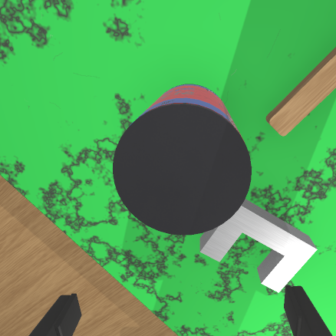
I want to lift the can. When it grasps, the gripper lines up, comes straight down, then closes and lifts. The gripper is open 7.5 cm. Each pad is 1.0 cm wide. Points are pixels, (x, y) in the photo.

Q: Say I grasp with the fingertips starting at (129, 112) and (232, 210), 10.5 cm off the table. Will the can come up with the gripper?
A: Yes
